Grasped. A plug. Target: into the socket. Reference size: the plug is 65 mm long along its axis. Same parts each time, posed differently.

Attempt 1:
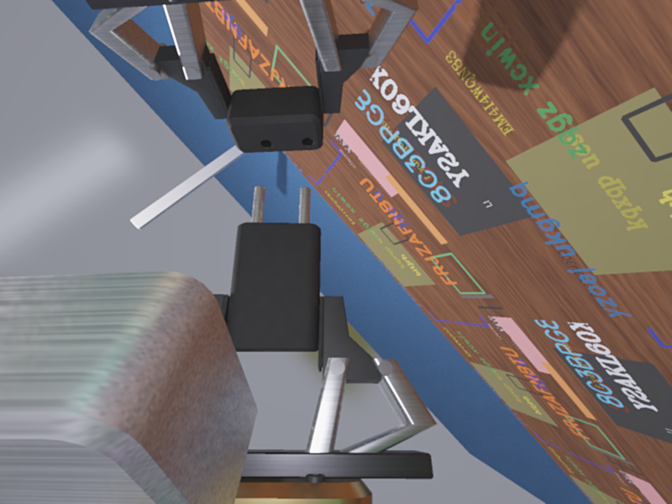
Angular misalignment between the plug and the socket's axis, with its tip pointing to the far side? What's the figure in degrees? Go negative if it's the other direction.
-6
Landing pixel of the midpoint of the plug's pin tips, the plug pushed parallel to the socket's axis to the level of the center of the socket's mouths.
(287, 143)
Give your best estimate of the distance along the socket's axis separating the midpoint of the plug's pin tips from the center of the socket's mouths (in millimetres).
25.1 mm

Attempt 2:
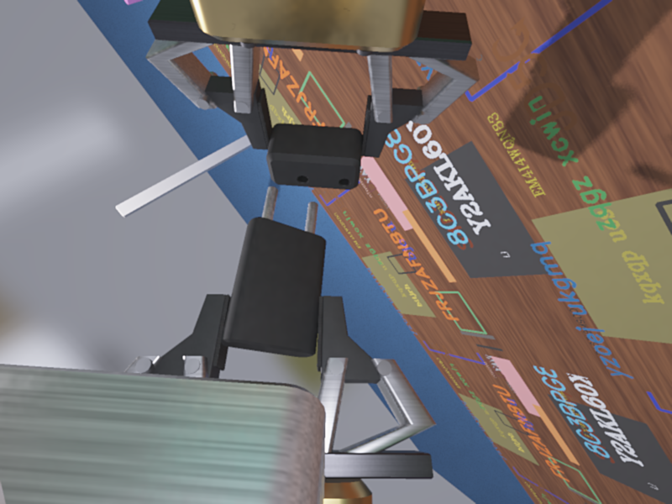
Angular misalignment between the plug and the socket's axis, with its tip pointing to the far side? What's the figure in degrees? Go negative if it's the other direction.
0
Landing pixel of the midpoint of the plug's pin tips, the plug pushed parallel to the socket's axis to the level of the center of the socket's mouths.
(296, 178)
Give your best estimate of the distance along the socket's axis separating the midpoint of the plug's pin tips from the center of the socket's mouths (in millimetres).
10.2 mm

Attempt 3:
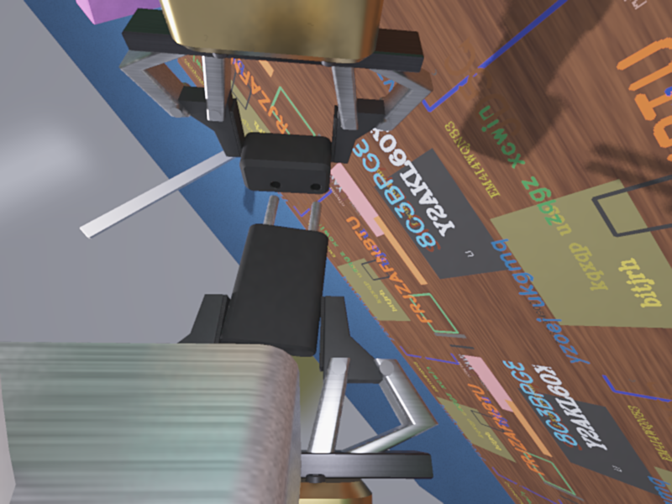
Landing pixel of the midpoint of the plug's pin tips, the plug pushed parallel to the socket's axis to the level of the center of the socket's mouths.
(297, 180)
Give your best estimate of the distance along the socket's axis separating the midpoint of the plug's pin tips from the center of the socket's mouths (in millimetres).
11.6 mm

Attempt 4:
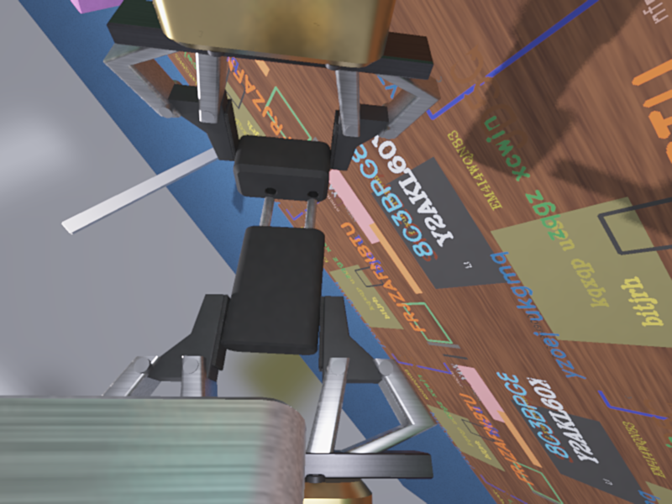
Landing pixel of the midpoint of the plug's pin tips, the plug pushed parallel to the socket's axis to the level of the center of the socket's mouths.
(291, 193)
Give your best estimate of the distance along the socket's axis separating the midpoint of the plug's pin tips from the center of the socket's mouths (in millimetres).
3.7 mm

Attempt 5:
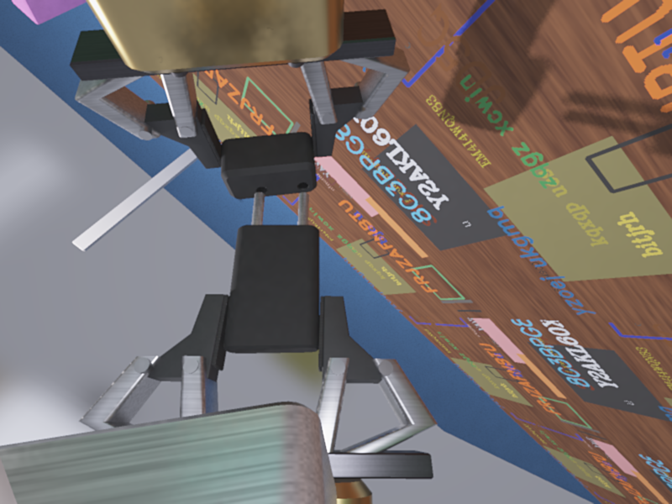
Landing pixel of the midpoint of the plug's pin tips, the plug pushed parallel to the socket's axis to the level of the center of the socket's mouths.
(280, 180)
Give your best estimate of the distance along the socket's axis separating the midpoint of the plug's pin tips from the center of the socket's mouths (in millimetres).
7.6 mm

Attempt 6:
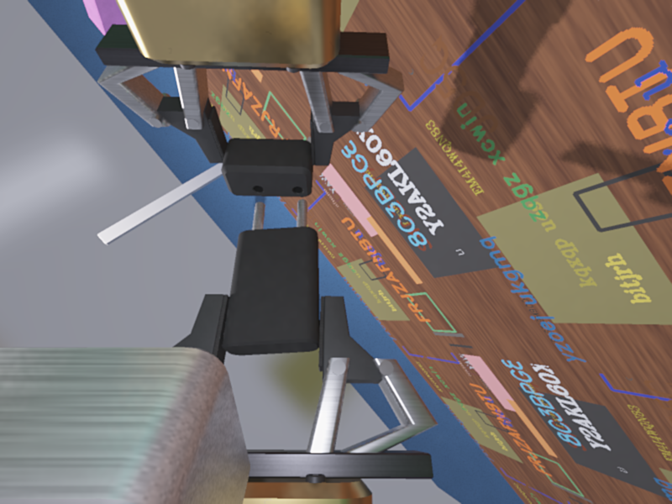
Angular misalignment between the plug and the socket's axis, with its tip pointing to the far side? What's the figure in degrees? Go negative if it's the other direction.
3
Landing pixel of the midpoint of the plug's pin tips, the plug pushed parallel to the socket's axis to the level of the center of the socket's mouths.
(283, 183)
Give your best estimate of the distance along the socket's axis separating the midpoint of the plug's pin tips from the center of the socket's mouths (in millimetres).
11.6 mm
